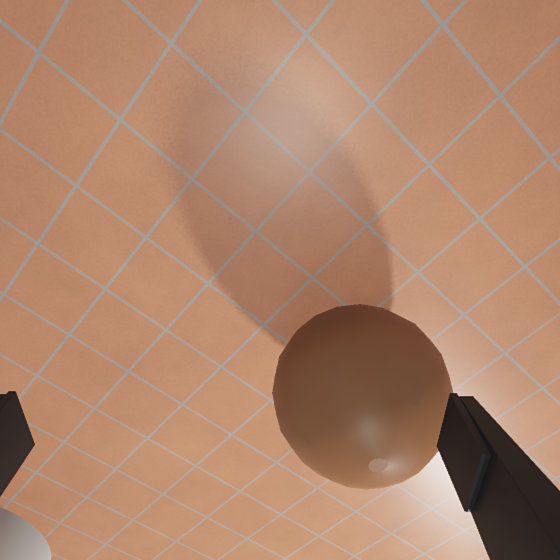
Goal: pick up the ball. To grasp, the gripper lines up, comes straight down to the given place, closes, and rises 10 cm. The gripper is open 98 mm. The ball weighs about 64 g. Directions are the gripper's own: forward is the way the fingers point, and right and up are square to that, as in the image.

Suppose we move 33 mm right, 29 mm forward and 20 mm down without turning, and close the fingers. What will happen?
It's held firmly, and lifts cleanly.

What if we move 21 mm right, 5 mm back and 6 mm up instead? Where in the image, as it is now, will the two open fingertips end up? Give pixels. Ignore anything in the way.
(103, 414) and (547, 416)

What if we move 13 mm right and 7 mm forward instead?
(94, 397) and (484, 399)

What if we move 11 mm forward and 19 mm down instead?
(65, 440) and (416, 441)

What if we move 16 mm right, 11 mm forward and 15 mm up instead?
(99, 337) and (501, 339)

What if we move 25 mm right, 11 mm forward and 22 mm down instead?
(157, 448) and (502, 449)
